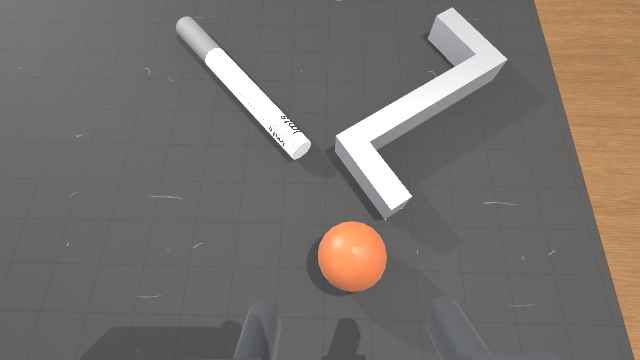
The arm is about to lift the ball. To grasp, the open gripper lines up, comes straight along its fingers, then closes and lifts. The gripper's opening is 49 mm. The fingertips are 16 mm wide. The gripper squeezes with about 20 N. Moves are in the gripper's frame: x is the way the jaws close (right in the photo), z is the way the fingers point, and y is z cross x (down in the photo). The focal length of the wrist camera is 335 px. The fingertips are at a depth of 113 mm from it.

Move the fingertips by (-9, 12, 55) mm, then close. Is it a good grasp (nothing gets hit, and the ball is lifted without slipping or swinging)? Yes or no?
No

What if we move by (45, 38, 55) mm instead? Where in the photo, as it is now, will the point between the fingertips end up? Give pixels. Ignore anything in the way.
(429, 312)

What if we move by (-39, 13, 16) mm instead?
(249, 323)

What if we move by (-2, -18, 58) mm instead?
(337, 211)
